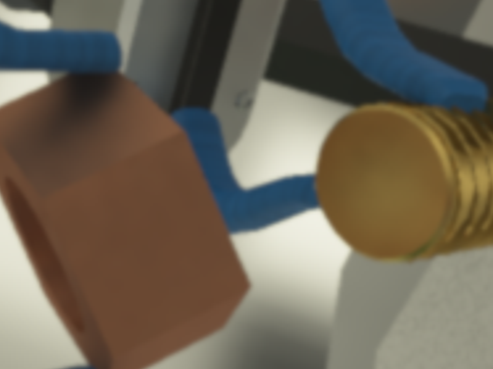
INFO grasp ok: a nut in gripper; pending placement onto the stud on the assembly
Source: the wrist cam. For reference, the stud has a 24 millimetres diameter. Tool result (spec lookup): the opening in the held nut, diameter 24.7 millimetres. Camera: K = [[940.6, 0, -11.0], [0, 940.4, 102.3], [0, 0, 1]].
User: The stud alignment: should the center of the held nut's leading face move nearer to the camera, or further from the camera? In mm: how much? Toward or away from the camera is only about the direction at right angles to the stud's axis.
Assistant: Nearer, 17.4 mm
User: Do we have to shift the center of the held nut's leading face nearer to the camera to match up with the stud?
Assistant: Yes
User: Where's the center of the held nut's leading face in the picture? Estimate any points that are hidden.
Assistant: (166, 193)
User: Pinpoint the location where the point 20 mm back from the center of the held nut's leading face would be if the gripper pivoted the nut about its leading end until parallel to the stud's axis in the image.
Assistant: (56, 204)
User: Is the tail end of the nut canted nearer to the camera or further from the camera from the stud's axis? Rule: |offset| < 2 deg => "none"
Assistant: Further
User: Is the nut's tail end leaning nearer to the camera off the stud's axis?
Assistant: No
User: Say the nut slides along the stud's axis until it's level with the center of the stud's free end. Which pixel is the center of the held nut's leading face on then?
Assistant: (282, 182)
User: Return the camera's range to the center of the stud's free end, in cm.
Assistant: 14.9 cm
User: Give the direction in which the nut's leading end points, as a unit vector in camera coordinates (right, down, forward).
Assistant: [0.90, -0.42, 0.15]
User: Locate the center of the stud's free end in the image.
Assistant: (376, 183)
